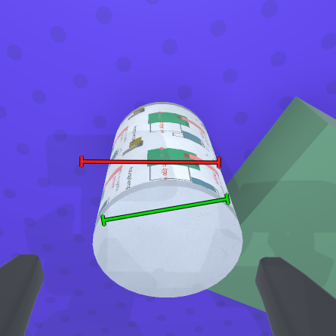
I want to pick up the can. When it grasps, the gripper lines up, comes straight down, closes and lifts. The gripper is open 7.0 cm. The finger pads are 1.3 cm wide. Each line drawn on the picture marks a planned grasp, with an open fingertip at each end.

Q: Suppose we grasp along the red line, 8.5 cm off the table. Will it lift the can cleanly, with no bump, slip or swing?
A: No
